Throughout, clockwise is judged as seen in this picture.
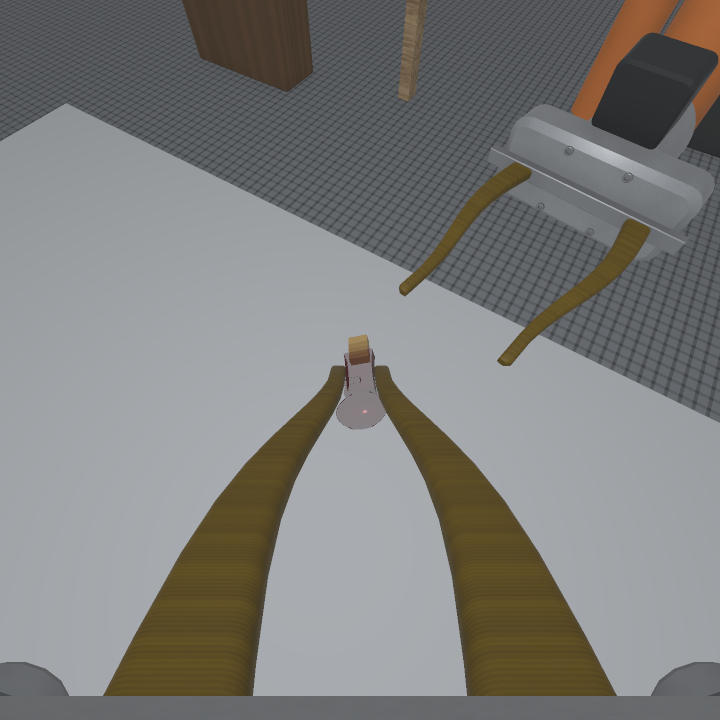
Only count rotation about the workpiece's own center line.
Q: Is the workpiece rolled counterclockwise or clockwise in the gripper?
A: counterclockwise
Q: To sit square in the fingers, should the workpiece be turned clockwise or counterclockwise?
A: clockwise
